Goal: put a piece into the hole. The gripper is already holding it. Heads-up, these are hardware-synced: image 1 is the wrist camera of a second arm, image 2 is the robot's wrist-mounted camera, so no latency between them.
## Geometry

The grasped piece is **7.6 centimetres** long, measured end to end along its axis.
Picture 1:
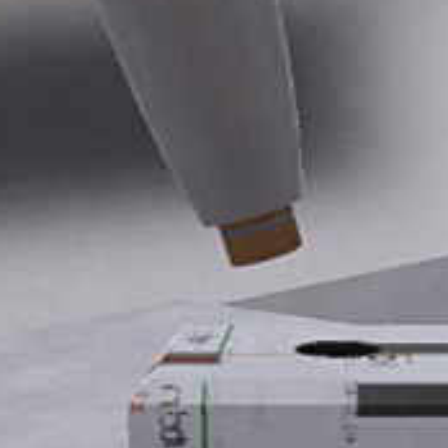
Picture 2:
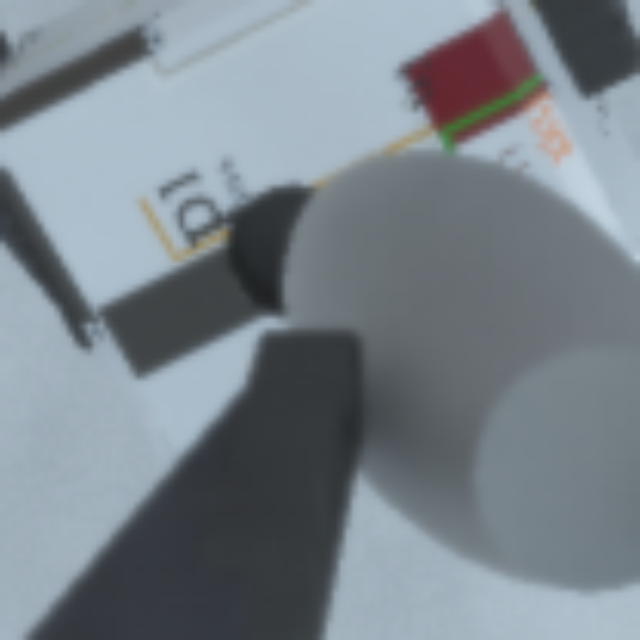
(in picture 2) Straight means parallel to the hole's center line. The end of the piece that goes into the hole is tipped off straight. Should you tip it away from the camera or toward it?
toward
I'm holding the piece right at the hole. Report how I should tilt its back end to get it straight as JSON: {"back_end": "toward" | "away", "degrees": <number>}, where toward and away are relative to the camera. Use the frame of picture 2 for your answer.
{"back_end": "away", "degrees": 13}
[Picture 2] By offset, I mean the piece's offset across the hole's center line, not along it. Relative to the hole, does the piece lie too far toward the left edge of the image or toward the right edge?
It lies too far toward the right edge.
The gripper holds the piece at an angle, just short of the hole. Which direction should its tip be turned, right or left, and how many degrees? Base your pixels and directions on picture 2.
Right, 10 degrees
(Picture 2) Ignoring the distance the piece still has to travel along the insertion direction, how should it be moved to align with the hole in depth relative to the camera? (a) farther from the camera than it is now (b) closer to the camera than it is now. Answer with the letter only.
a
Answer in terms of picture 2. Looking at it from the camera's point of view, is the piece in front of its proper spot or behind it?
front
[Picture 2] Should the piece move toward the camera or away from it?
away
